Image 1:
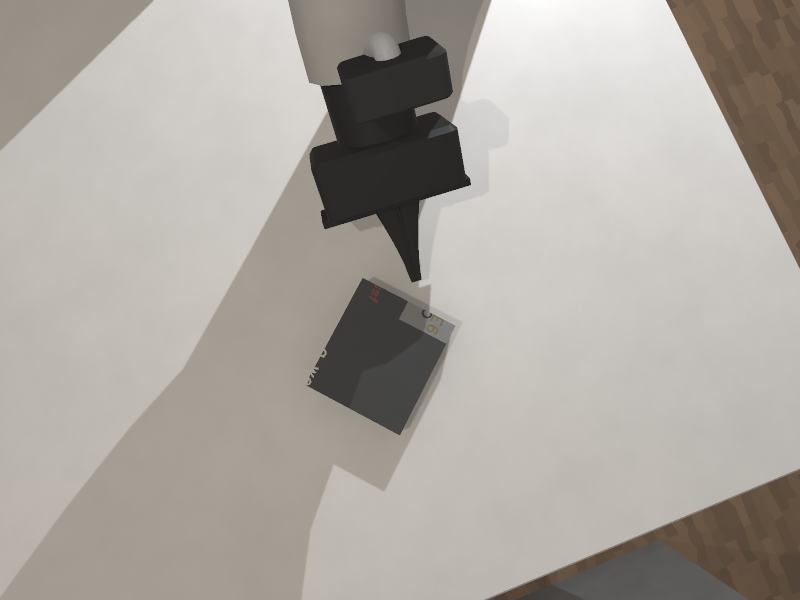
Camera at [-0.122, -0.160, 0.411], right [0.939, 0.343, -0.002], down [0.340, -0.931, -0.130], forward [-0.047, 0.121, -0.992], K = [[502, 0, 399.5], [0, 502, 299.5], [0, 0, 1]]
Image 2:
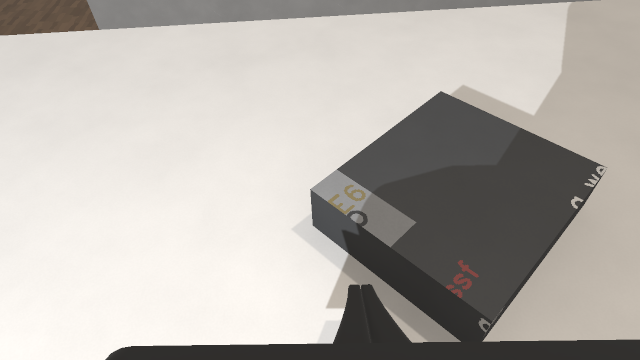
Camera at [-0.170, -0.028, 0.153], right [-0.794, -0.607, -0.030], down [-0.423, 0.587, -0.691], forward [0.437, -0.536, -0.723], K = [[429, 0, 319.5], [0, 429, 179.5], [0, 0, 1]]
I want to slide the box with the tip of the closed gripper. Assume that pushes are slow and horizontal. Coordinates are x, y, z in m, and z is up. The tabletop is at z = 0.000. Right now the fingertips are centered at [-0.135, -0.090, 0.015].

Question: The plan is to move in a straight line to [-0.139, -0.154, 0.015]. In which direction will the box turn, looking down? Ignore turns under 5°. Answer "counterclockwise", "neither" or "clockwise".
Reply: neither

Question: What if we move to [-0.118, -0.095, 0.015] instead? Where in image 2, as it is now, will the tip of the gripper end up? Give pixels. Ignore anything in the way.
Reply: [328, 270]

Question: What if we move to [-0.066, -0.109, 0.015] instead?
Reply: [253, 187]

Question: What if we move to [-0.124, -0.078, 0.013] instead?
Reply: [311, 317]

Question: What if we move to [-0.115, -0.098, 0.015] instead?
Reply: [327, 262]

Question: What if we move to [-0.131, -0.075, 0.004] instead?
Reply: [325, 346]
